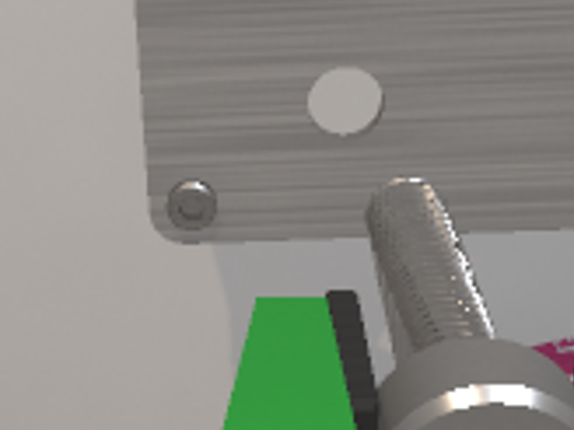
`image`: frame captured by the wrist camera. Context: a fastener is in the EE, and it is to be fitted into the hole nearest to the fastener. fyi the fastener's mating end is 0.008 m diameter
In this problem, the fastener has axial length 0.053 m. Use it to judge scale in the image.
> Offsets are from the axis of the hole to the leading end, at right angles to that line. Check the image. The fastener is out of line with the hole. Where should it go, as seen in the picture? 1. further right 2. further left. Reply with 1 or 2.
2
